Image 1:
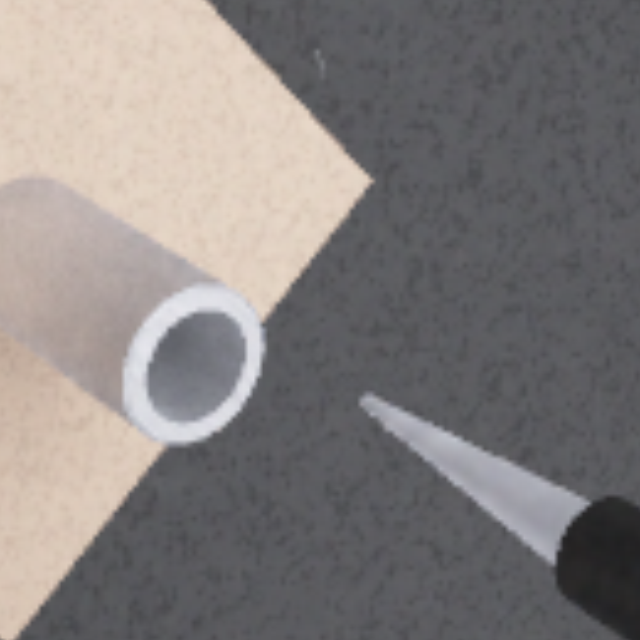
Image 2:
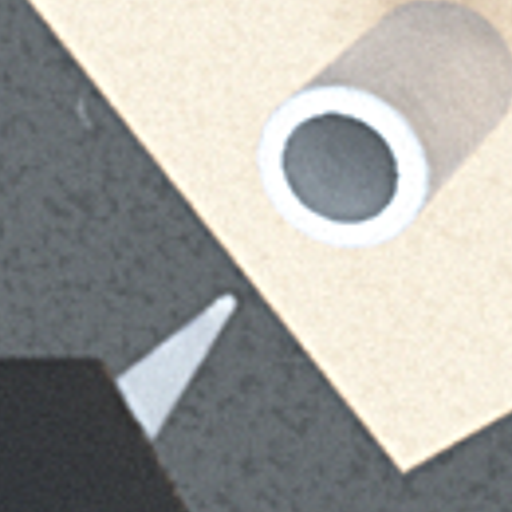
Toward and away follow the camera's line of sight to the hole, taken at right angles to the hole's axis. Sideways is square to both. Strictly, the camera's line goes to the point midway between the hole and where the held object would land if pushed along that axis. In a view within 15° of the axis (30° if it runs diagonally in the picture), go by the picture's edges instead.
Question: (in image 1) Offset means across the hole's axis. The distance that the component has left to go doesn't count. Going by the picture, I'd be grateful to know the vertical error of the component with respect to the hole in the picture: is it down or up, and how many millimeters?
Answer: Up, 5 mm

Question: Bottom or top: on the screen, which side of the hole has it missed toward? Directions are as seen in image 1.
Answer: top
